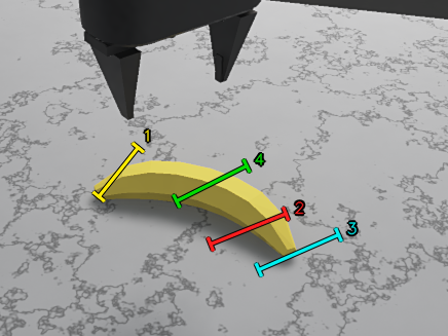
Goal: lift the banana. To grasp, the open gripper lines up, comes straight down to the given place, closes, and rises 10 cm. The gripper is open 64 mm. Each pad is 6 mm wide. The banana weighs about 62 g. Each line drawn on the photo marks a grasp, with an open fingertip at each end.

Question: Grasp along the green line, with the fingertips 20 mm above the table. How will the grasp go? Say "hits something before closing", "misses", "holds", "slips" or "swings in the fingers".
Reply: slips
